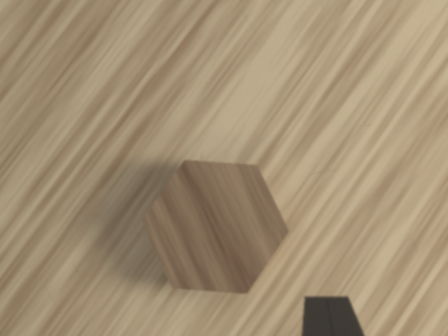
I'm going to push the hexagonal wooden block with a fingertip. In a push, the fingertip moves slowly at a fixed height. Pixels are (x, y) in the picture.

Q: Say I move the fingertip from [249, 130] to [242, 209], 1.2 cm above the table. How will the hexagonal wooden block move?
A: It slides, and turns clockwise by about 15° (seen from above).
